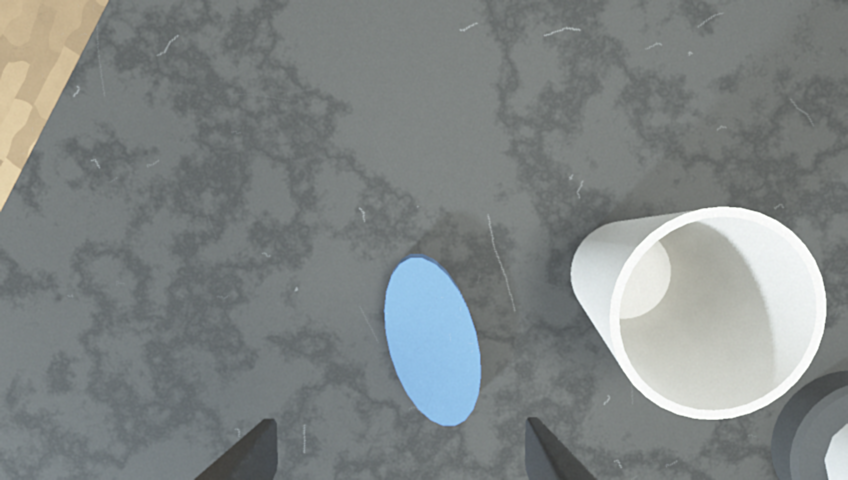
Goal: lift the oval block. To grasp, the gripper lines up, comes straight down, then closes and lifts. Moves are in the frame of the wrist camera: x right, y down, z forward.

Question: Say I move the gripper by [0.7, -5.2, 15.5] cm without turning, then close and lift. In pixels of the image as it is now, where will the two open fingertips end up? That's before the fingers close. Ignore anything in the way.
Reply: [363, 247] and [485, 246]

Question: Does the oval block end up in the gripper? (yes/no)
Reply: no
